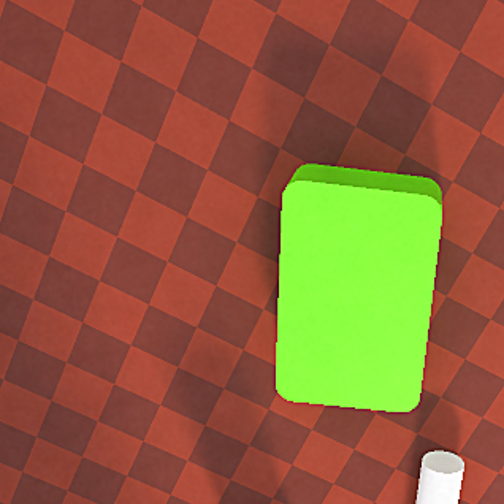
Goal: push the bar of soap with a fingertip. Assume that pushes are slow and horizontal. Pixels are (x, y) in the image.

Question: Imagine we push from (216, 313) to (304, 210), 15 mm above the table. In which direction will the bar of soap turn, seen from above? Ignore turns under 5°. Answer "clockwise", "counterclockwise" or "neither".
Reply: clockwise
